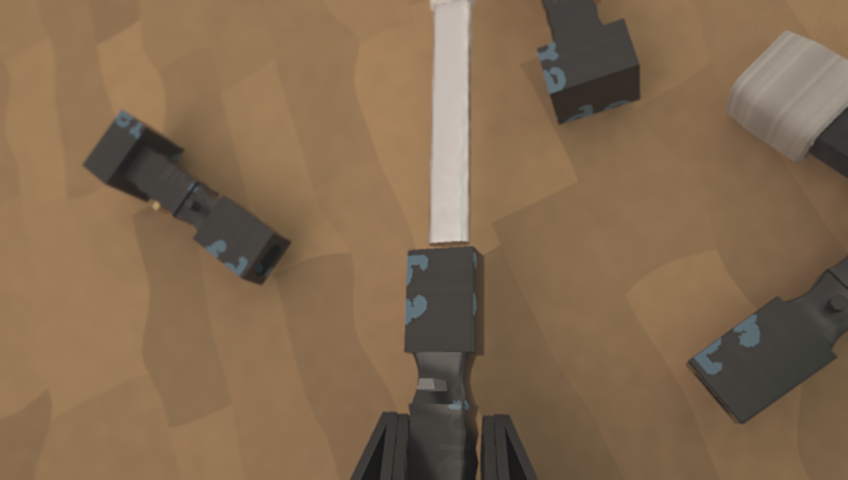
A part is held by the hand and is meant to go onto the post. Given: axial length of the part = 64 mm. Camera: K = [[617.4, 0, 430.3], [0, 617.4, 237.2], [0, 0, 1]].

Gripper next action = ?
Move the part 1 mm right and 1 mm to the far side. Then guide it straight on.
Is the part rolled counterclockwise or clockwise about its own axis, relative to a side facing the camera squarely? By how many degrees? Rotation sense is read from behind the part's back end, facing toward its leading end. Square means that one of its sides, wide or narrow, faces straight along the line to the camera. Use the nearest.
17.9 deg counterclockwise
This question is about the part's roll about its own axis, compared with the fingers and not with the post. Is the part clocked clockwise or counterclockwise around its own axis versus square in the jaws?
counterclockwise
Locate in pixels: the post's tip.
(449, 243)
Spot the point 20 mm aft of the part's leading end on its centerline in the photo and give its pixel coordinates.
(444, 354)
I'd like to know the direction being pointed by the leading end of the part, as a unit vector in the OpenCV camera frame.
[0.02, -0.96, 0.27]
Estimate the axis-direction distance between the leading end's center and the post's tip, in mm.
2
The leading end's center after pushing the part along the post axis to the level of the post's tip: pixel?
(446, 242)
